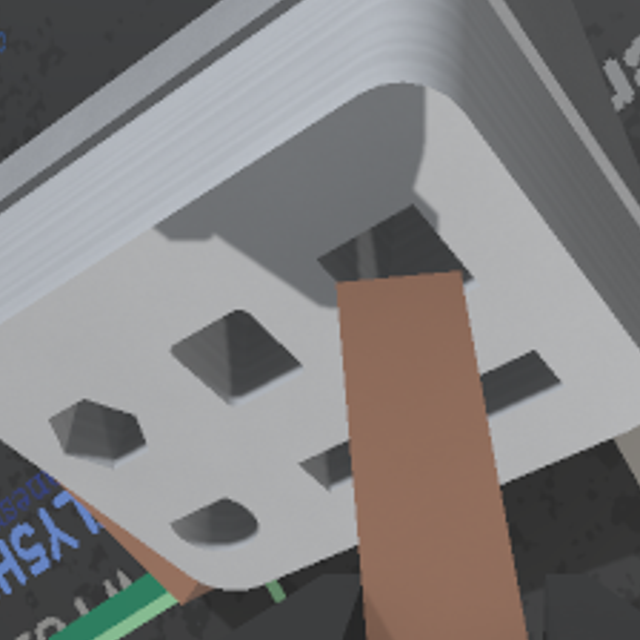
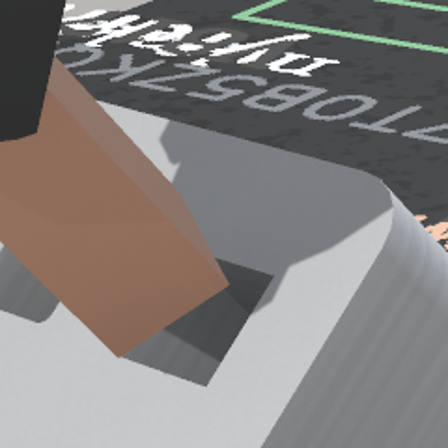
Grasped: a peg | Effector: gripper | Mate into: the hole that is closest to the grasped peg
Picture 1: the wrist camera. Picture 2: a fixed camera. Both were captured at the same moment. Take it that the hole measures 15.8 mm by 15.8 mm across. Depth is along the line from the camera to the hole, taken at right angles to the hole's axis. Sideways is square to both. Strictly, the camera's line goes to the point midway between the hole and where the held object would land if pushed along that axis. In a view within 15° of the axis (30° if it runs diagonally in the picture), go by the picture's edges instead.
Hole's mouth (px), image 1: [398, 272]
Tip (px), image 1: [401, 326]
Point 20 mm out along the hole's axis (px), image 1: [392, 381]
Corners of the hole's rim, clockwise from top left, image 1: [315, 259], [413, 203], [480, 285], [386, 334]
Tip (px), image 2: [149, 275]
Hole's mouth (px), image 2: [194, 316]
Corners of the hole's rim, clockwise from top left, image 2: [182, 247], [274, 275], [206, 387], [115, 355]
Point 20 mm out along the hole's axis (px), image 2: [103, 227]
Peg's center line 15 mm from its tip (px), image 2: [90, 213]
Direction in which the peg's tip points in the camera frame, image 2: [0.53, 0.49, 0.70]
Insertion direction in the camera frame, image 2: [0.60, 0.54, 0.59]
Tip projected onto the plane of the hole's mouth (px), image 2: [195, 320]
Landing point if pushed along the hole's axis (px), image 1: [404, 272]

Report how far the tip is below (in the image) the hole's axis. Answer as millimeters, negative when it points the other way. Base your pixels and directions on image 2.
0

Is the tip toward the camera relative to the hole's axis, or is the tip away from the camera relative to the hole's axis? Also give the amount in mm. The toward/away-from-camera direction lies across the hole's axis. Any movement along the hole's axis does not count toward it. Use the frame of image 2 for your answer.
1 mm toward

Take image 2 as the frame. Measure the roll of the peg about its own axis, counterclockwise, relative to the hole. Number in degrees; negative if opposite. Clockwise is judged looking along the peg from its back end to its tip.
-33

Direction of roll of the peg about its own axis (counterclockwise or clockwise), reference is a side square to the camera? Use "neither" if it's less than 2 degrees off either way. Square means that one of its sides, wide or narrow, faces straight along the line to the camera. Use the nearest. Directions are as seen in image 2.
Clockwise

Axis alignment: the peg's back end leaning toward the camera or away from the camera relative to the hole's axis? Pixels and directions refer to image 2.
Toward

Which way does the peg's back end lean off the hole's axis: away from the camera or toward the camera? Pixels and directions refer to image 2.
Toward
